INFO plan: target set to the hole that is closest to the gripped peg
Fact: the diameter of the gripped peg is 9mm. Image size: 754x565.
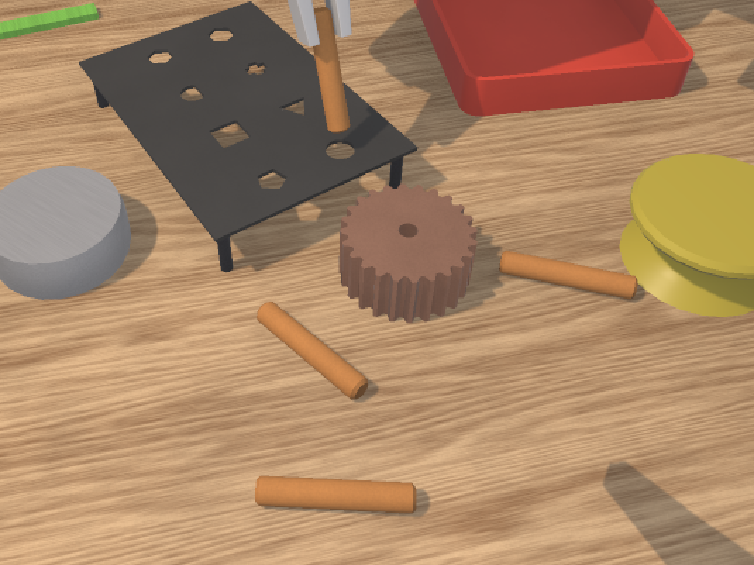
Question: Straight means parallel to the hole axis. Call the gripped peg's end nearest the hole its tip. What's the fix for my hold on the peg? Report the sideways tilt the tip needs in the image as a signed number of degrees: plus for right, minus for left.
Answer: -10°
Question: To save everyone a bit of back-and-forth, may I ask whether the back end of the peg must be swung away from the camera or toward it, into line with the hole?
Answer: Toward
